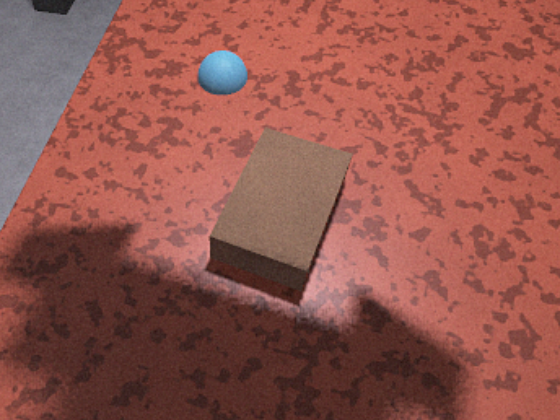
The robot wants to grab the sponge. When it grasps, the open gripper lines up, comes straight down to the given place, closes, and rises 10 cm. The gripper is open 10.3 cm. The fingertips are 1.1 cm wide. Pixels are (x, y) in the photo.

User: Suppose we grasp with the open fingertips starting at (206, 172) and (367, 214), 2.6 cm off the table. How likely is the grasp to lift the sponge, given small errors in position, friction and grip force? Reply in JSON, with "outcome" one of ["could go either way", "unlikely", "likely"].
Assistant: {"outcome": "could go either way"}
